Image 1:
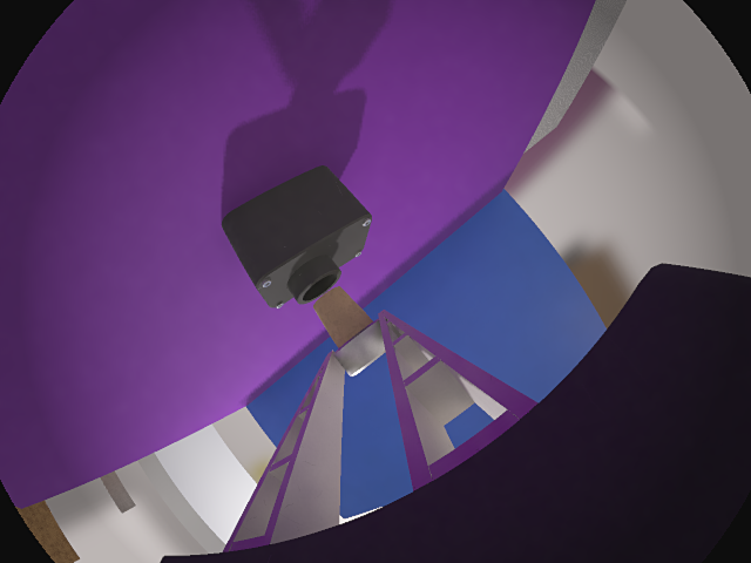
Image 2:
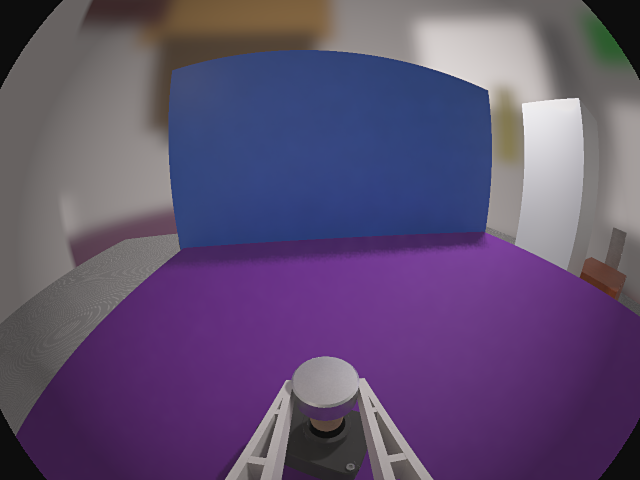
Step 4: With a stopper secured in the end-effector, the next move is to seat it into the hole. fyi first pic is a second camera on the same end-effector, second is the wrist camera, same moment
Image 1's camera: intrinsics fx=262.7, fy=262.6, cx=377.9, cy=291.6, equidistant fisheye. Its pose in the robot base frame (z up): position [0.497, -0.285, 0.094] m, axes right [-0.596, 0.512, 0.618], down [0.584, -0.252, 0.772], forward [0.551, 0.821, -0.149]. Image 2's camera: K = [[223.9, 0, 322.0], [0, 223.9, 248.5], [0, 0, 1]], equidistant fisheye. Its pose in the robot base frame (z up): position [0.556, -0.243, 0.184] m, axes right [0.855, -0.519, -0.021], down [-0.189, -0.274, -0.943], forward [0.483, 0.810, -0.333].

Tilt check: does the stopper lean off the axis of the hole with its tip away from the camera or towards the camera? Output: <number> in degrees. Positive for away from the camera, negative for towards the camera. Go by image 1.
0
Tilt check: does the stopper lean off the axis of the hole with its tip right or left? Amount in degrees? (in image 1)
0°
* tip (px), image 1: (327, 297)
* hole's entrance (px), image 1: (320, 287)
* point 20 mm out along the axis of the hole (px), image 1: (342, 317)
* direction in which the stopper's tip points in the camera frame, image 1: [-0.62, -0.77, 0.14]
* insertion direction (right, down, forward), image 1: [-0.62, -0.77, 0.15]
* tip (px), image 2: (326, 418)
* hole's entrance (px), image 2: (326, 422)
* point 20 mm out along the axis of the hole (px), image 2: (326, 407)
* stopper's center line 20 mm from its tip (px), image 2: (325, 401)
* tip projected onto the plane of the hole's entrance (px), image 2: (326, 422)
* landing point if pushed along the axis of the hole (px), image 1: (320, 287)
